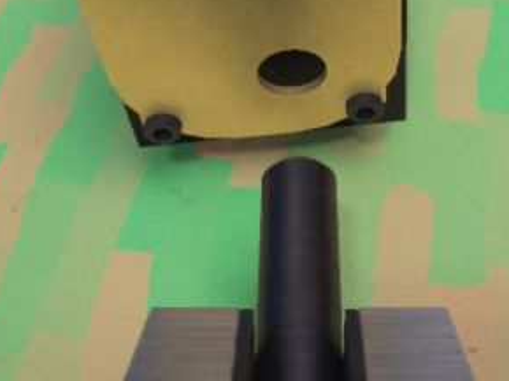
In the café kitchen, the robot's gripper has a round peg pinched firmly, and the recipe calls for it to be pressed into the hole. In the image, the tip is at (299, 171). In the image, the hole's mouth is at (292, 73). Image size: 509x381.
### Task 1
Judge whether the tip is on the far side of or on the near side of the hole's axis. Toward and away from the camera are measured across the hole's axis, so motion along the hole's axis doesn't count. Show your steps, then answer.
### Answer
Tip at (299, 171), hole at (292, 73)
Gap along the axis ≈ 17.5 mm
Pushed straight in, it lands at (291, 63)
Its miss has a component of 9.7 px to the near side
Scale that way ≈ 4.64 px/mm
Offset = 9.7 / 4.64 = 2.1 mm
Answer: Near side
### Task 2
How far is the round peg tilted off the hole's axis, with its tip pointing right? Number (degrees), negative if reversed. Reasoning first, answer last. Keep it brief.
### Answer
Tip at (299, 171)
20 mm back along its center line: (299, 337)
If it were straight, that would be at (310, 336)
The difference has a component of 11.8 px left
At about 9.55 px/mm, that's 11.8 / 9.55 = 1.2 mm
Its rear end leans asin(1.2 / 20) = 3° that way, so its tip points right
Answer: +3
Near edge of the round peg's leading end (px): (298, 156)
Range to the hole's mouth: 11.3 cm
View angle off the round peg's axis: 57°
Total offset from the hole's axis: 2.1 mm
